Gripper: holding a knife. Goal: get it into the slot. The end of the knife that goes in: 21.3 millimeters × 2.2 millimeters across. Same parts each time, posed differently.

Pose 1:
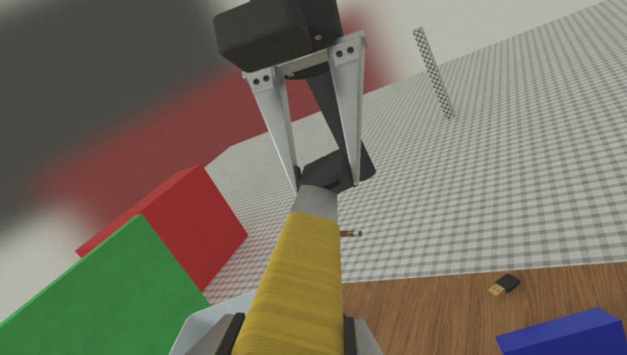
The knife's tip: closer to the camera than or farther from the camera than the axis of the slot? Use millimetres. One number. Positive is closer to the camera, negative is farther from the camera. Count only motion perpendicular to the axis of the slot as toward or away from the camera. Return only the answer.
+4.4
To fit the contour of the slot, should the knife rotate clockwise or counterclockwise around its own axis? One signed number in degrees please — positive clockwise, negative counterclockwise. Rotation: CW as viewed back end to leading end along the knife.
-42
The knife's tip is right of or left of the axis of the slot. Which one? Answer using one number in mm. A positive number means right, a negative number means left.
-3.0
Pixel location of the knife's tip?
[319, 188]
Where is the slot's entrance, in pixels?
[324, 189]
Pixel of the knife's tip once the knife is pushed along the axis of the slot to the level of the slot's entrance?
[320, 182]
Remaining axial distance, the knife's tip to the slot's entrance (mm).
10.8 mm

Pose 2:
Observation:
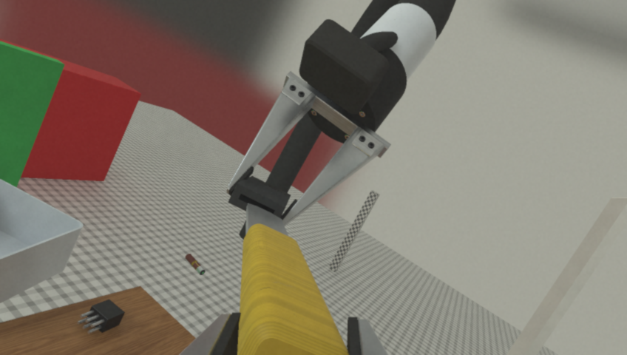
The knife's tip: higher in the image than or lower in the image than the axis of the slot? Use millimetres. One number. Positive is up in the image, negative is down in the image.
-3.2
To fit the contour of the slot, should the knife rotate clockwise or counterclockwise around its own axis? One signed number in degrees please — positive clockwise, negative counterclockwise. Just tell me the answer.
-1
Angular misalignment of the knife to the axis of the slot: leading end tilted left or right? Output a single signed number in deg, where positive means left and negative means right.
+9
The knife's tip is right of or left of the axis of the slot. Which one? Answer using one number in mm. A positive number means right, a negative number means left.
+4.3
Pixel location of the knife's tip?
[263, 210]
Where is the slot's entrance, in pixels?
[256, 204]
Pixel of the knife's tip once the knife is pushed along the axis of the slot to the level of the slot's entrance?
[264, 209]
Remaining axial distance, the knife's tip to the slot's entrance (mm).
Can't tell exactly when looking along the axis: probably 0 to 6 mm. A look from the side would help.

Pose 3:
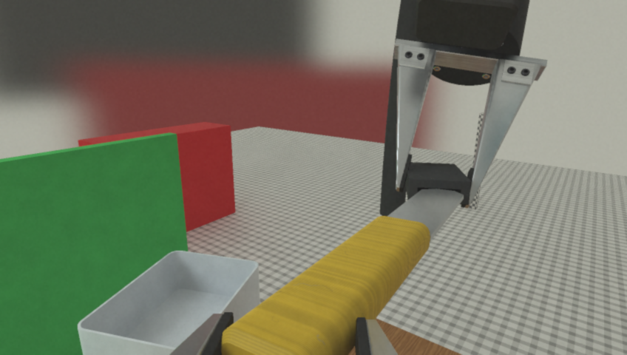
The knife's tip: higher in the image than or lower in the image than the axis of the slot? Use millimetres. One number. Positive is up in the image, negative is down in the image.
+1.0
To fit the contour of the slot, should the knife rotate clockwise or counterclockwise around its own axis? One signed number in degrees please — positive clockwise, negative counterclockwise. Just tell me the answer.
0
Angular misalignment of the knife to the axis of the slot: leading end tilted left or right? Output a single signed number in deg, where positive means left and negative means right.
-19
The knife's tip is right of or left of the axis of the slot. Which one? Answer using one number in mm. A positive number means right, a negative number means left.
+3.2
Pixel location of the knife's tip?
[445, 190]
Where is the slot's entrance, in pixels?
[438, 191]
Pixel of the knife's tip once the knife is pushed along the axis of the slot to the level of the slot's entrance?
[445, 190]
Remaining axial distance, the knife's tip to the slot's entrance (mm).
Can't tell exactly when looking along the axis: probably 0 to 6 mm. A look from the side would help.

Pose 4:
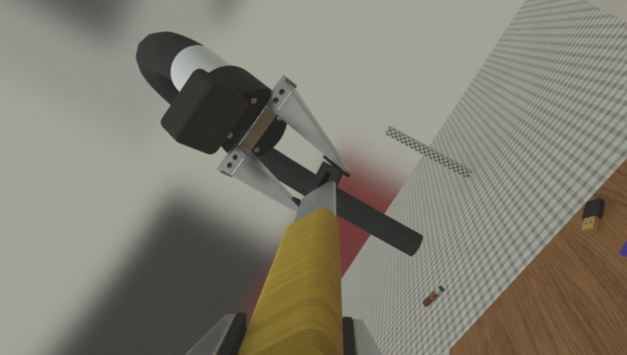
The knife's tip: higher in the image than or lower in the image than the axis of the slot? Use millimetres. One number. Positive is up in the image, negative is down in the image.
-0.1
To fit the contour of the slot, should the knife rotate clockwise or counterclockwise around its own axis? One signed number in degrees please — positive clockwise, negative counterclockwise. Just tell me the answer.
-32
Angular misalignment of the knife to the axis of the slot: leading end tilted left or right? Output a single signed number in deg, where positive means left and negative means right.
+2
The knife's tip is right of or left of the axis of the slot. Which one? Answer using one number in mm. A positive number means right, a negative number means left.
+0.2
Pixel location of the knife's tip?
[319, 188]
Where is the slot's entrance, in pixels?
[320, 188]
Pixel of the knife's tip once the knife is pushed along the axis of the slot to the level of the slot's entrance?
[320, 188]
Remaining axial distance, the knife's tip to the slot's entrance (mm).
Can't tell exactly when looking along the axis: probably 0 to 16 mm. A look from the side would help.

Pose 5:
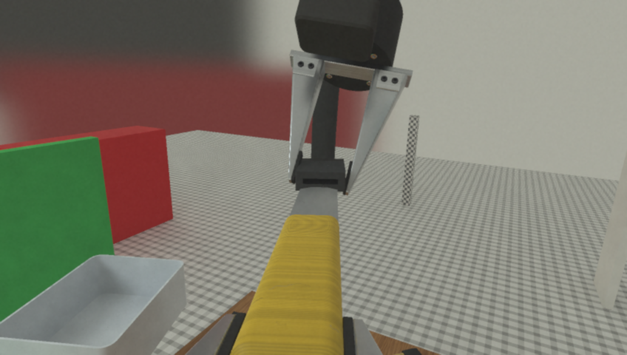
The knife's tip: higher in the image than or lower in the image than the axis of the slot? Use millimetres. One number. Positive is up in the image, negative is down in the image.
0.0
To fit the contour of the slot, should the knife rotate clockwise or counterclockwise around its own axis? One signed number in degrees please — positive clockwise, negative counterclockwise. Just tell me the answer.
0
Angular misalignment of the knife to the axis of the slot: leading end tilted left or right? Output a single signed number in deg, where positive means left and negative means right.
0
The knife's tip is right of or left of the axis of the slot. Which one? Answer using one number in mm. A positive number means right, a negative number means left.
0.0
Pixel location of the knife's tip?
[319, 188]
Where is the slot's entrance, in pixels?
[320, 181]
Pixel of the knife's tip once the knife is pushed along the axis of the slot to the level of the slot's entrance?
[320, 181]
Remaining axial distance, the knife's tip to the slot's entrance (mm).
Can't tell exactly when looking along the axis: probably 0 to 24 mm. A look from the side would help.

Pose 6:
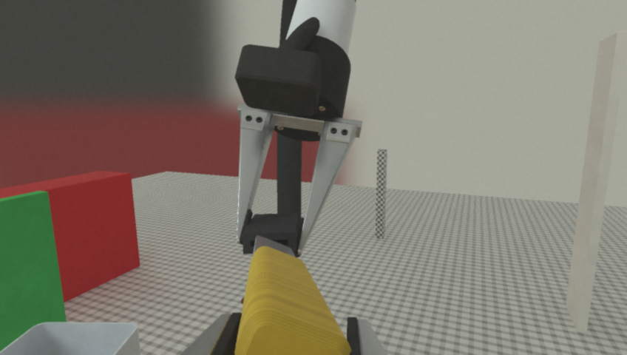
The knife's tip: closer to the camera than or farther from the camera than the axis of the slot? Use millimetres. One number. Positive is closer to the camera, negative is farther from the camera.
+2.3
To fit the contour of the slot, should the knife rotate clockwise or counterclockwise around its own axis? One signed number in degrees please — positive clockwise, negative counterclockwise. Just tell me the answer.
-24
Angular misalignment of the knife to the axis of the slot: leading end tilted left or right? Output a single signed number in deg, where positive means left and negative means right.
+4
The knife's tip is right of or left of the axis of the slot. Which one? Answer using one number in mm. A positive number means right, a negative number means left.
+2.0
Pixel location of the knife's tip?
[273, 241]
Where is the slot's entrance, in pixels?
[269, 243]
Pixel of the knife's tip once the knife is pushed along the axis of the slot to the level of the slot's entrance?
[273, 240]
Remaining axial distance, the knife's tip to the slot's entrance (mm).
2.8 mm

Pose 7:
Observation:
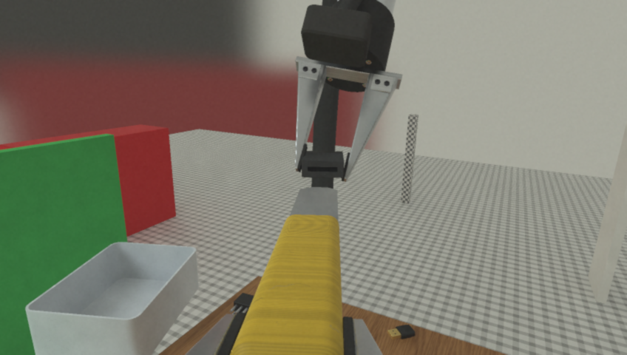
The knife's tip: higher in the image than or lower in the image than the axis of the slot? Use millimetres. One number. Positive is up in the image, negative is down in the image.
+0.1
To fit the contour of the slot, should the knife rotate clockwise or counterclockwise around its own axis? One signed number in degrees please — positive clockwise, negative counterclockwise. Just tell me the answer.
0
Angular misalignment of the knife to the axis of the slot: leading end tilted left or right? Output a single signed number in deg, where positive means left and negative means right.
0
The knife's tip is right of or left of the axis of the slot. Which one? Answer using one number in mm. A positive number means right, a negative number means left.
0.0
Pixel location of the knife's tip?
[319, 188]
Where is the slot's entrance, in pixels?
[322, 169]
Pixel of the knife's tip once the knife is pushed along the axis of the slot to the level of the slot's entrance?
[322, 169]
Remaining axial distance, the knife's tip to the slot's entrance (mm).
Can't tell exactly when looking along the axis: probably 40 to 69 mm. A look from the side would help.

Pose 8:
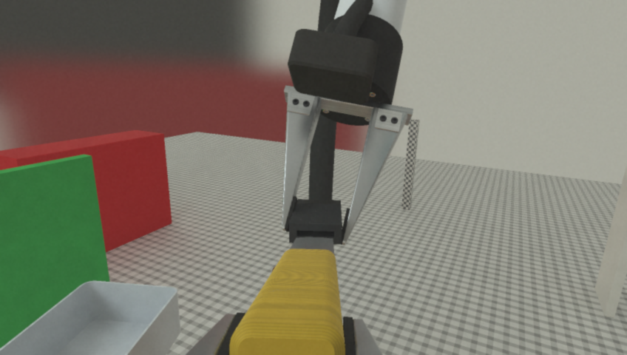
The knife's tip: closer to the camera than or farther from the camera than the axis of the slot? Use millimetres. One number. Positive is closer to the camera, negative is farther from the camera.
-1.9
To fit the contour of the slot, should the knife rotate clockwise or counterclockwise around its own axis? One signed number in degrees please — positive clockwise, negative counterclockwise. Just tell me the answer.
0
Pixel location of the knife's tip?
[315, 238]
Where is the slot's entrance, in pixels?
[315, 233]
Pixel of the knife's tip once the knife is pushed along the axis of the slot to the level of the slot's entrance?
[315, 236]
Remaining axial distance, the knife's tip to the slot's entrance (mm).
2.3 mm
